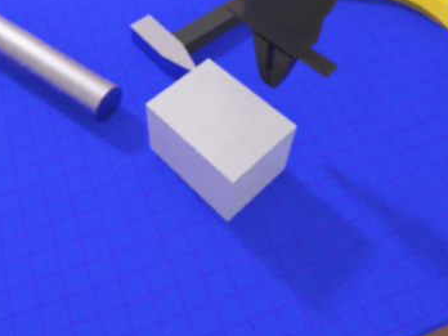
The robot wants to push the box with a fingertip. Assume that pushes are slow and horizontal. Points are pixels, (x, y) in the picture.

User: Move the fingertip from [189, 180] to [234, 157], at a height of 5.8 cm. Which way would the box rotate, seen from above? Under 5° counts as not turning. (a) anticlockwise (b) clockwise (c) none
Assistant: a
